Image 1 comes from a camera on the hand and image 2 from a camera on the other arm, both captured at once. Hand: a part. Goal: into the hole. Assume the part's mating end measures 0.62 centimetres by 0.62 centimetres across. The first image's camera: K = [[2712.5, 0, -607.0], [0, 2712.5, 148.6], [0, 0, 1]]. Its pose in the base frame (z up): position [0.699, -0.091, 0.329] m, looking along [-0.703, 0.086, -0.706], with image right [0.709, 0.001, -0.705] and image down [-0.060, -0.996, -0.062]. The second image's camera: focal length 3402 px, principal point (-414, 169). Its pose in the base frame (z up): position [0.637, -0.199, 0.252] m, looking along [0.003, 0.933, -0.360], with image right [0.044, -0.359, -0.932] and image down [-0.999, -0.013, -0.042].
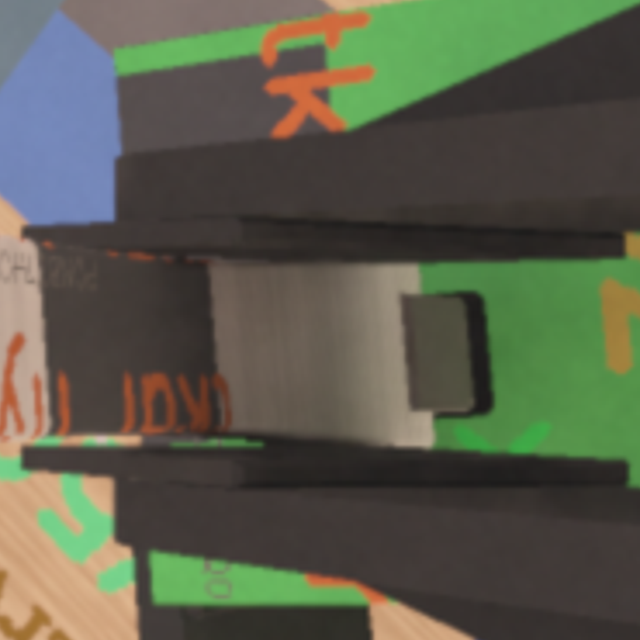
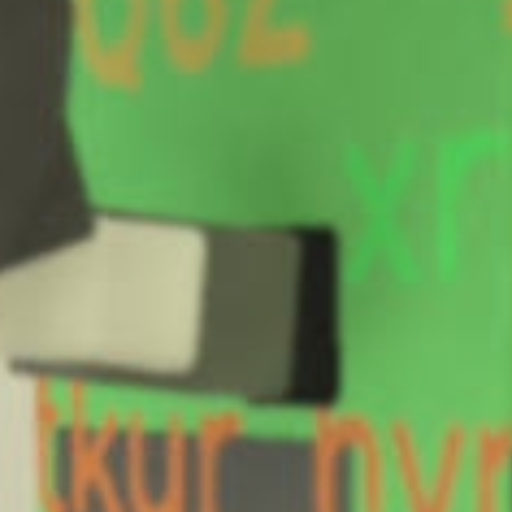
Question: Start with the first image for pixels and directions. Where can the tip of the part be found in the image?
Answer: (414, 357)
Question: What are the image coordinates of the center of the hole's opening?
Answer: (429, 356)
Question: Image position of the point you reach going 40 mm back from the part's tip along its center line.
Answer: (89, 344)
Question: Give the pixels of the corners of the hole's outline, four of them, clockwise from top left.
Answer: (367, 301), (482, 292), (492, 413), (377, 419)
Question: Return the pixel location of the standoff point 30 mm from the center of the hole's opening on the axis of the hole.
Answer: (138, 351)
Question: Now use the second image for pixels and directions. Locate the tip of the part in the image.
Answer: (250, 317)
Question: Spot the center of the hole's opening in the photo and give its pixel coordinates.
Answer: (289, 316)
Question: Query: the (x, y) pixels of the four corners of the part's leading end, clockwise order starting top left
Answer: (213, 237), (302, 233), (288, 400), (200, 397)
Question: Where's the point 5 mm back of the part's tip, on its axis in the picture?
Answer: (134, 302)
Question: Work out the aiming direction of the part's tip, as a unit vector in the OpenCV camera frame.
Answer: [0.93, 0.13, 0.35]
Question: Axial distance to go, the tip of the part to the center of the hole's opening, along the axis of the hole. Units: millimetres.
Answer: 1.7 mm
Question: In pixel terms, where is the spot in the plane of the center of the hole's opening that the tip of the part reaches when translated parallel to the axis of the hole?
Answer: (290, 317)
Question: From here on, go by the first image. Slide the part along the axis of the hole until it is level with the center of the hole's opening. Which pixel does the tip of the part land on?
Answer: (428, 357)
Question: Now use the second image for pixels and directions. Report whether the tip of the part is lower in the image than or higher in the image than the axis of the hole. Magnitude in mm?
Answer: 0.0 mm
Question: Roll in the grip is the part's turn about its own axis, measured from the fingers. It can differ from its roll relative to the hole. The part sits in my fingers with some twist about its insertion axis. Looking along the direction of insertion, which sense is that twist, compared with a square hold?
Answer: Counterclockwise
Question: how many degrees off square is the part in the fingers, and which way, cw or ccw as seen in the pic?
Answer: 5° ccw
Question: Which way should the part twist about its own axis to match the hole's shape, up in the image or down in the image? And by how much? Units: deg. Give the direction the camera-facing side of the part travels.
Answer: 0 degrees
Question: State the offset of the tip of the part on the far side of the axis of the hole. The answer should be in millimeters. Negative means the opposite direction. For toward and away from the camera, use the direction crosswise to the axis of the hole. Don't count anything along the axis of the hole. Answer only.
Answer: -0.1
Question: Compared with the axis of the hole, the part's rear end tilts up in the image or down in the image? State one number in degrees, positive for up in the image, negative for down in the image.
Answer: 6
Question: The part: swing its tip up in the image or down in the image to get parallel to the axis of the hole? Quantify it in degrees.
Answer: up, 6 degrees
